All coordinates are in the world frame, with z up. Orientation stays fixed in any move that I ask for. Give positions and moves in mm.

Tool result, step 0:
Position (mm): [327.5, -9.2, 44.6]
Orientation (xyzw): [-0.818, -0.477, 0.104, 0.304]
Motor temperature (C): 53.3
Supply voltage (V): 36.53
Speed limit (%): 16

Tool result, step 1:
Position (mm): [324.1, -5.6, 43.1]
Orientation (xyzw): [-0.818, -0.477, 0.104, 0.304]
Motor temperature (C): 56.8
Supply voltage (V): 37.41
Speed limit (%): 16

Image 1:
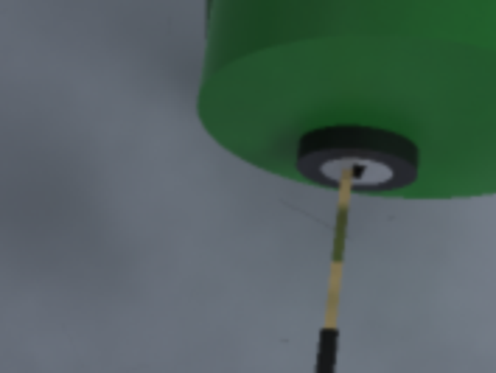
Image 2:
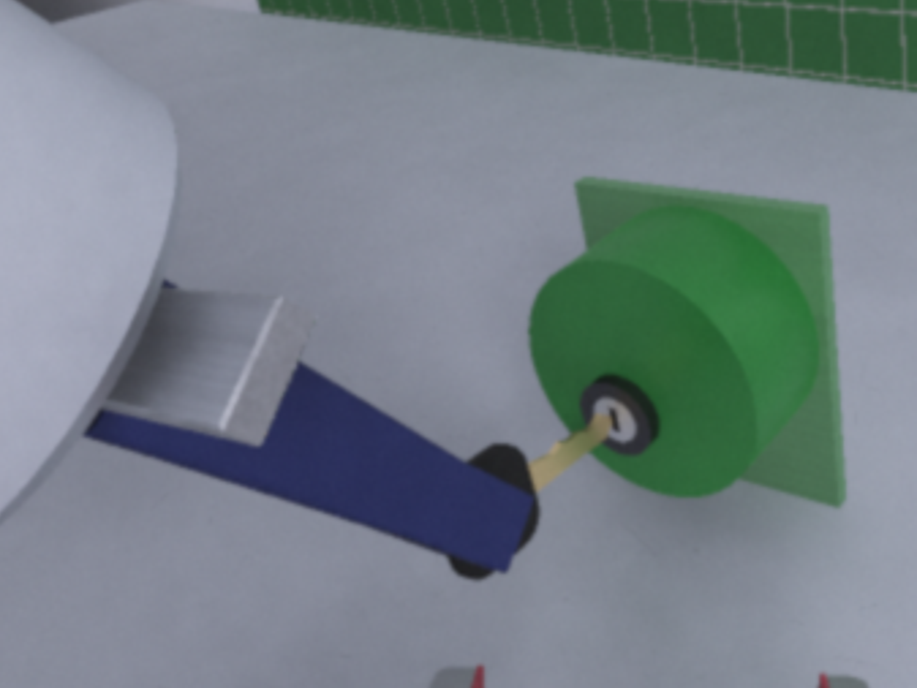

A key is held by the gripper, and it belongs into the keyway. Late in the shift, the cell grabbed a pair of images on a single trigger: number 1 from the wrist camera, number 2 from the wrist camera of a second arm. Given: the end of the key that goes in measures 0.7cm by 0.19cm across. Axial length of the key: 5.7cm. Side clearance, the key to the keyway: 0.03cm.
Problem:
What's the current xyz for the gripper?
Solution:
[324.1, -5.6, 43.1]
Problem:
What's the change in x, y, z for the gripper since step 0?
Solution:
[-3.4, 3.6, -1.5]
